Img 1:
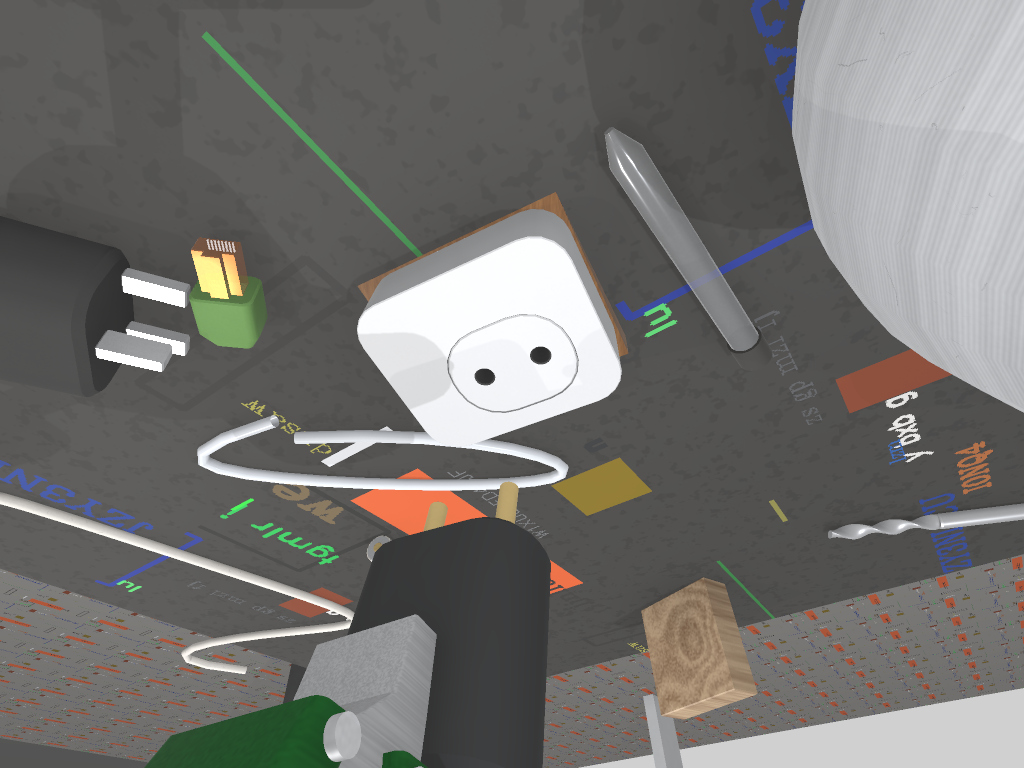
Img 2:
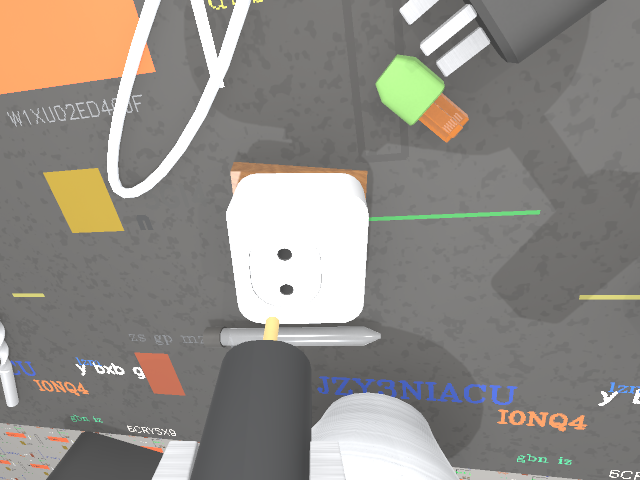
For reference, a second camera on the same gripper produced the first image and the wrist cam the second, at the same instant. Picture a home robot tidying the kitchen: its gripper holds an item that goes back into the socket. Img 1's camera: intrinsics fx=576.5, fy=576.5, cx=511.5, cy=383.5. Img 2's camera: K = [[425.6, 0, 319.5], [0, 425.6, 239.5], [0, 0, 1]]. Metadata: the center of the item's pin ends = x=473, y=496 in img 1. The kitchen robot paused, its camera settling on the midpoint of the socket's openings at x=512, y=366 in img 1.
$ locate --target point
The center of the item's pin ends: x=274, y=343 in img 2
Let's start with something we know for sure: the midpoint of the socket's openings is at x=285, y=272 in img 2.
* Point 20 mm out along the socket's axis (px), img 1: x=508, y=407
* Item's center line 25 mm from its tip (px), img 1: x=455, y=589
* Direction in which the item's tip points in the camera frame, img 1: [0.09, -0.59, 0.80]
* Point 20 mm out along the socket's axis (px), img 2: x=282, y=301
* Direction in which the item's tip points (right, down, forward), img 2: [0.00, -0.48, 0.88]
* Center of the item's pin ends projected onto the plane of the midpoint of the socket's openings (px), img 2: x=285, y=259
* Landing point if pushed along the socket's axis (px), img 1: x=491, y=374
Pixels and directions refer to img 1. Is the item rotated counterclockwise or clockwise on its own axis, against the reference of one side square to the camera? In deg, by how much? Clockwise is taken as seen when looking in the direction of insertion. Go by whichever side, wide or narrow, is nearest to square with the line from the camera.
36° counterclockwise
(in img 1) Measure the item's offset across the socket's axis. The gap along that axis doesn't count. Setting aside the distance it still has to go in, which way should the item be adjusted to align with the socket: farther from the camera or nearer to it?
Nearer
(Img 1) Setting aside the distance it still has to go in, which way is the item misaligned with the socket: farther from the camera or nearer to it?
Farther
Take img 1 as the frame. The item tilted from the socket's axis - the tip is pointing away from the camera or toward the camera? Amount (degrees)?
1° toward
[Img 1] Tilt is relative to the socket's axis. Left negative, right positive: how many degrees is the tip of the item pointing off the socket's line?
2°
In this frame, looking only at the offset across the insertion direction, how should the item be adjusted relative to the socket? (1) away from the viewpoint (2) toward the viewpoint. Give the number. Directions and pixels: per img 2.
1
